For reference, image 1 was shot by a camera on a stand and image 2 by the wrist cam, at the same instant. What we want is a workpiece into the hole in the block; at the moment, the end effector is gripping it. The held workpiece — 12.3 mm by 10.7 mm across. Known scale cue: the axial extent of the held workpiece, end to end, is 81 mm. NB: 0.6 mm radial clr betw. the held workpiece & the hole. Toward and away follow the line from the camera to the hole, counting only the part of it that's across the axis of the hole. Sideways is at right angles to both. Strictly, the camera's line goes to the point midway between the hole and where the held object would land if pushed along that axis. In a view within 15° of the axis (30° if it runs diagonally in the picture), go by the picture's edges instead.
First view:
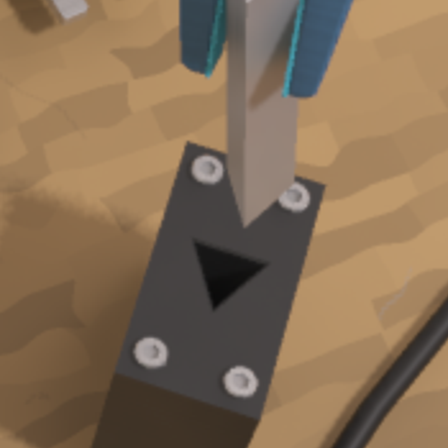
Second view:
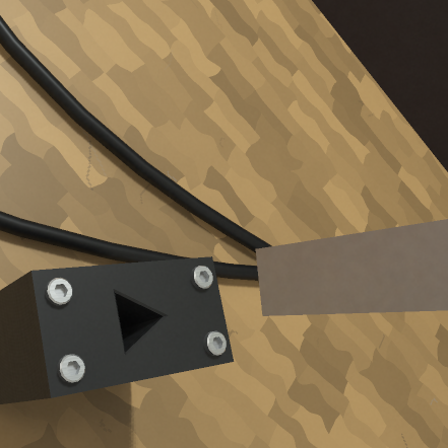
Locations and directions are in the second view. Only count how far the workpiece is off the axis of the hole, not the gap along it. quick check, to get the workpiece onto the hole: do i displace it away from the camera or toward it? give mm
toward the camera, 4.5 mm

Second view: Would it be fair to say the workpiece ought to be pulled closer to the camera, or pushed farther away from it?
pulled

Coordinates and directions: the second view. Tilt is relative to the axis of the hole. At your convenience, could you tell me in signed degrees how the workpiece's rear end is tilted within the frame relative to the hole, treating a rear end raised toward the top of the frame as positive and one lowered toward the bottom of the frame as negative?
-9°

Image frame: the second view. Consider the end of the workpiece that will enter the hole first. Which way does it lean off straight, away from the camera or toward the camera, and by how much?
Toward the camera, 2°

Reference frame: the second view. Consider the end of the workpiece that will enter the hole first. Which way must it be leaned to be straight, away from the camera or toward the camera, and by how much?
Away from the camera, 2°

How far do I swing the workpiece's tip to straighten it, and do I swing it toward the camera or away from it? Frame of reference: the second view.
2°, away from the camera
